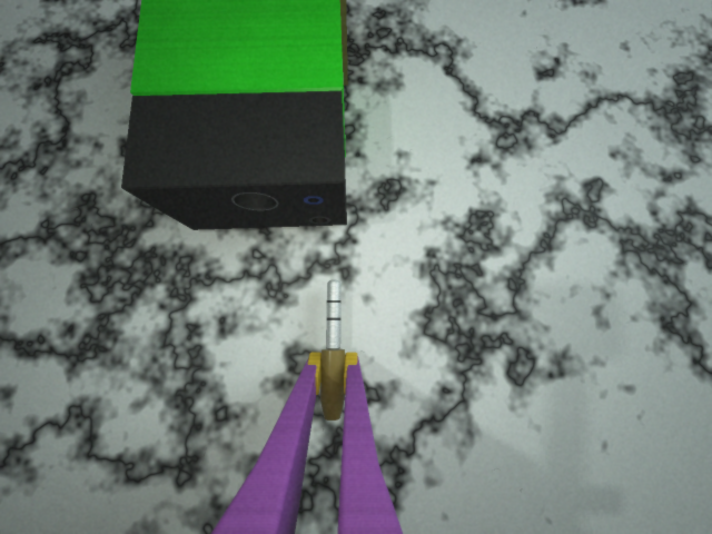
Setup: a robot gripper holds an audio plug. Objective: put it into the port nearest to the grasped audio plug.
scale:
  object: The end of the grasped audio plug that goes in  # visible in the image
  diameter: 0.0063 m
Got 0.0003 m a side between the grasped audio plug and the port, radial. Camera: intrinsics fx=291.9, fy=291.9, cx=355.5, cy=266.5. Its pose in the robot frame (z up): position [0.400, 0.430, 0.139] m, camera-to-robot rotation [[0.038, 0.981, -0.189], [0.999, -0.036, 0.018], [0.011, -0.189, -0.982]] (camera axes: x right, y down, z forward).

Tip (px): (334, 280)
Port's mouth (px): (319, 220)
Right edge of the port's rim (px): (327, 220)
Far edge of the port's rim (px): (320, 222)
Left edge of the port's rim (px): (312, 220)
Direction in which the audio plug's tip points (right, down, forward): [0.00, -0.98, 0.19]
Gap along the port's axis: 27.9 mm
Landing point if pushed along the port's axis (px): (332, 221)
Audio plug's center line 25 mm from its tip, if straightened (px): (335, 337)

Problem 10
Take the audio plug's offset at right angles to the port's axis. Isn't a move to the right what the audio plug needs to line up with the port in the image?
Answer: No

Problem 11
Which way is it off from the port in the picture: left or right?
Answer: Right

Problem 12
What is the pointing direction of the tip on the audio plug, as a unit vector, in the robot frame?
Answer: [-1.00, 0.04, 0.00]

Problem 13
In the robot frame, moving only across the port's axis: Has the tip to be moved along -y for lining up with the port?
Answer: Yes

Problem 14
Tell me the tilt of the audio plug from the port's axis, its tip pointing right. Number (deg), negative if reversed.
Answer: 2

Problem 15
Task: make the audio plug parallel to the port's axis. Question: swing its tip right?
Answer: No
